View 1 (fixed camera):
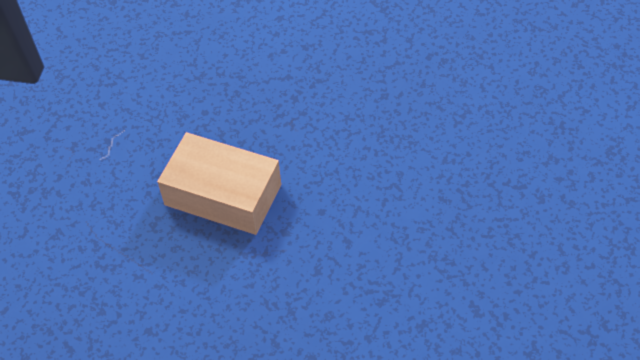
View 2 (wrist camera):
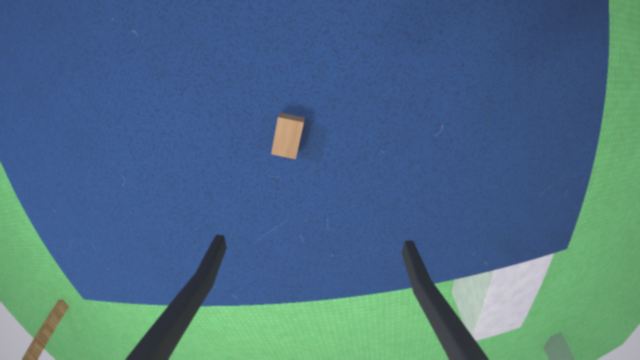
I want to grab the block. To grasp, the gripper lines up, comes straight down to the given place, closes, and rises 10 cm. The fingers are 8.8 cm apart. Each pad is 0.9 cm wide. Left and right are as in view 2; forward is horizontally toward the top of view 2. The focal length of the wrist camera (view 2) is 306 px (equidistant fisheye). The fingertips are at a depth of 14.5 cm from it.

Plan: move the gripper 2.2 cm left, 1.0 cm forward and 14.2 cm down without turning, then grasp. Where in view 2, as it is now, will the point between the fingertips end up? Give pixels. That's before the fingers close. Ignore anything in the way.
(292, 128)

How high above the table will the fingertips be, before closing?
0.5 cm

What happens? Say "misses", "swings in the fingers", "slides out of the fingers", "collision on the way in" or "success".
success
